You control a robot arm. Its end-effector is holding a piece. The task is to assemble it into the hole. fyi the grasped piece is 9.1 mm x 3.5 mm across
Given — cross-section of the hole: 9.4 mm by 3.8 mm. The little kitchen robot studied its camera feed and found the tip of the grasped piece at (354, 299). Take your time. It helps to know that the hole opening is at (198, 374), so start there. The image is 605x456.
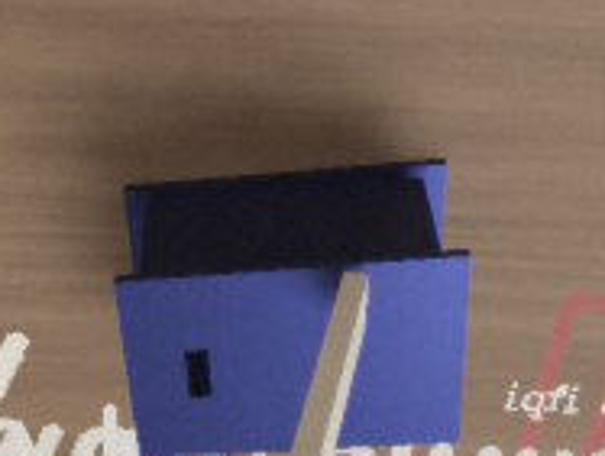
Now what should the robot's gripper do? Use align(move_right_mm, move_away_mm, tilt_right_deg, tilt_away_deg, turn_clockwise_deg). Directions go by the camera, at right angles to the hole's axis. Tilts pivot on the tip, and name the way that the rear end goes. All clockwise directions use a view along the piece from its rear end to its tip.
align(-24.2, 13.6, 12, 6, -4)
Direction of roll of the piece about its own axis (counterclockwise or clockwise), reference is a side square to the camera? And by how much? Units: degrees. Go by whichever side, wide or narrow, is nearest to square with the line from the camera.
Counterclockwise, 9.7°
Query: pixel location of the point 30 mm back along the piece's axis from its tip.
(324, 409)
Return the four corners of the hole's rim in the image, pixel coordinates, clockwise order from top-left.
(184, 350), (208, 349), (212, 396), (189, 398)
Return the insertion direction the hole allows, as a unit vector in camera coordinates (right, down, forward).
[0.07, -0.66, 0.75]
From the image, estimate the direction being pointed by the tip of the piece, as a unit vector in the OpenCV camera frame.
[0.29, -0.58, 0.76]
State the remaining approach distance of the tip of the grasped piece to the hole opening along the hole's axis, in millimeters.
2.6 mm
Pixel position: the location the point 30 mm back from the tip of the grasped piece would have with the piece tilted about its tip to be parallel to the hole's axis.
(373, 428)
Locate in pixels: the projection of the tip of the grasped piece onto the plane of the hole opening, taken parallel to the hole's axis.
(353, 289)
